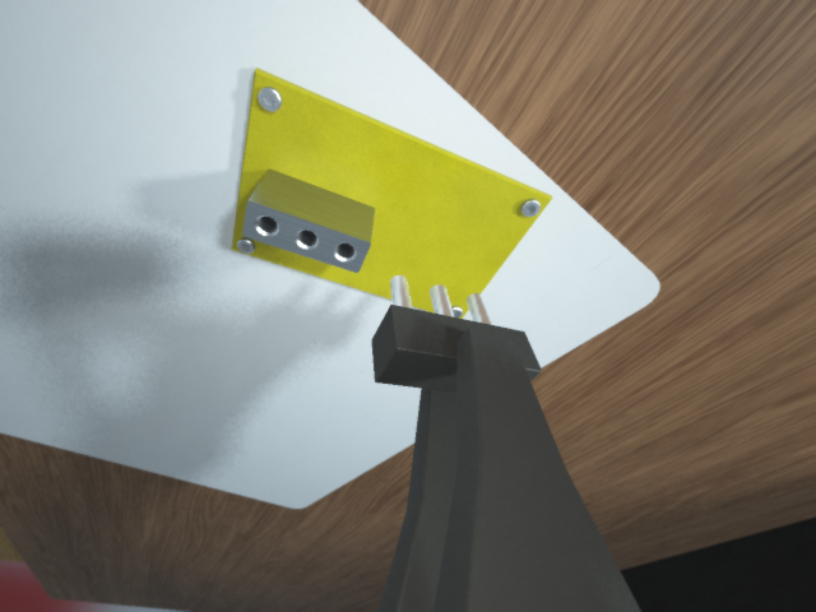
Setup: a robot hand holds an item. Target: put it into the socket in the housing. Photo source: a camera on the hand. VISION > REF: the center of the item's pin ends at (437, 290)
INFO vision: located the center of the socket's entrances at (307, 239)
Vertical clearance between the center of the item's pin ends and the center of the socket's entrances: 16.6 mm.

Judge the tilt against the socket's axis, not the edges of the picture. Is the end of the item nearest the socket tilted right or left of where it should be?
left

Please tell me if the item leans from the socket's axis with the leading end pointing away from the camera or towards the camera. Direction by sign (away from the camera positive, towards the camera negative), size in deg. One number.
-2

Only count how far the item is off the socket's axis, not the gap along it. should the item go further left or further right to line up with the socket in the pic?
further left

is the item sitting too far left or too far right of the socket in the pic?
too far right
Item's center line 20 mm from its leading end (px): (453, 347)
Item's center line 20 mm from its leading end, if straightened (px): (442, 345)
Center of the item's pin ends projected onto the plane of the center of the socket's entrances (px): (434, 255)
